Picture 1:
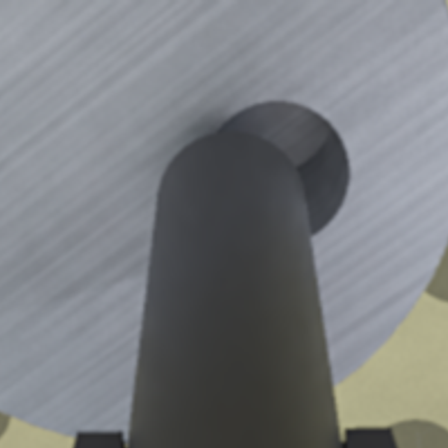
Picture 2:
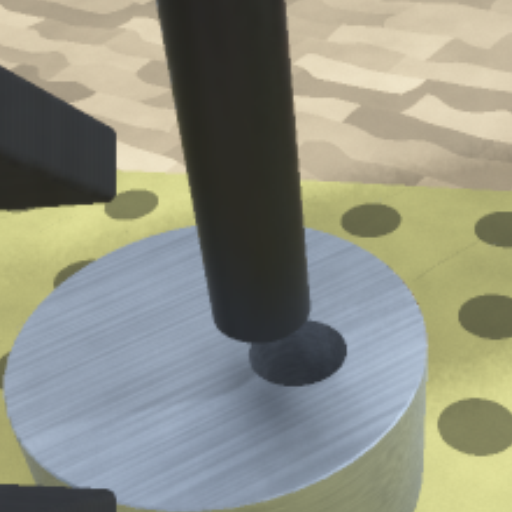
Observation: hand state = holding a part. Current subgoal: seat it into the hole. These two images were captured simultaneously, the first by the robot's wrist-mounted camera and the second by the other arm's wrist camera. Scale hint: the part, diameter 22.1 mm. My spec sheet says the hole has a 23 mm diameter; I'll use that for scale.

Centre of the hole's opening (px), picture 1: [276, 175]
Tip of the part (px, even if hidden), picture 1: [230, 202]
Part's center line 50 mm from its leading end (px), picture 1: [232, 333]
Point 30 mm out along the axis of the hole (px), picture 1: [282, 240]
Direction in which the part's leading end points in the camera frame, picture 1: [0.00, -0.51, 0.86]
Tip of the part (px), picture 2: [262, 315]
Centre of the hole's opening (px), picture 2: [297, 351]
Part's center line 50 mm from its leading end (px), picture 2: [235, 111]
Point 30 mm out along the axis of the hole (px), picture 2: [286, 246]
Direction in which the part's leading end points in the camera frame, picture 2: [0.12, 0.72, 0.68]
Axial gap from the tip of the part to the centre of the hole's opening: 11.7 mm
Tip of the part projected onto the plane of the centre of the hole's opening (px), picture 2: [267, 353]
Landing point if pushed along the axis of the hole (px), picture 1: [230, 179]

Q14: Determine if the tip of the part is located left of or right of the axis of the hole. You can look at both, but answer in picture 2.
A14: Left

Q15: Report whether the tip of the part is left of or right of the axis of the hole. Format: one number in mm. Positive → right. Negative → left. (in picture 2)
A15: -7.1
